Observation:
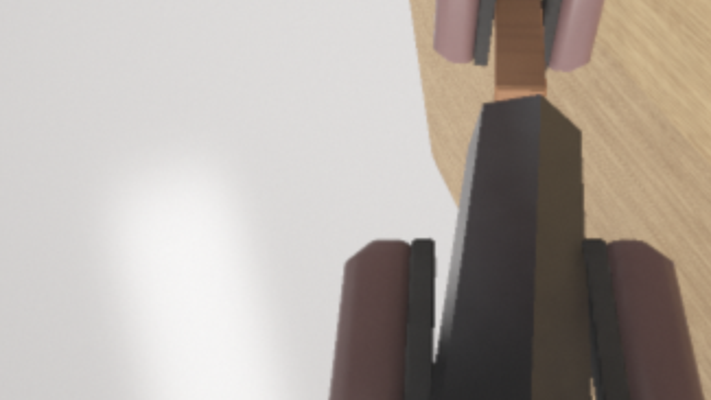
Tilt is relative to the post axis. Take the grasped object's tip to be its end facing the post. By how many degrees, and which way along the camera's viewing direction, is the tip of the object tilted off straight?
10.9° away from the camera
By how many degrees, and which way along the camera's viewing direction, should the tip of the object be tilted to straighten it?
10.9° toward the camera
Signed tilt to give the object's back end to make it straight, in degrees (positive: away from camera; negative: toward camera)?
+10.9°
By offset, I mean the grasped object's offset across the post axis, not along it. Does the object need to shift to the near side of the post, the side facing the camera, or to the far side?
far
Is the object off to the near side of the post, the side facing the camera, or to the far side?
near
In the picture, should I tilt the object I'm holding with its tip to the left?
Yes
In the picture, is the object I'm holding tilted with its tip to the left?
No
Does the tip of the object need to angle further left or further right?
Further left
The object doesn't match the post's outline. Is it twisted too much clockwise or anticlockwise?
anticlockwise
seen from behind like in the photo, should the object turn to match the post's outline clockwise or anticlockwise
clockwise
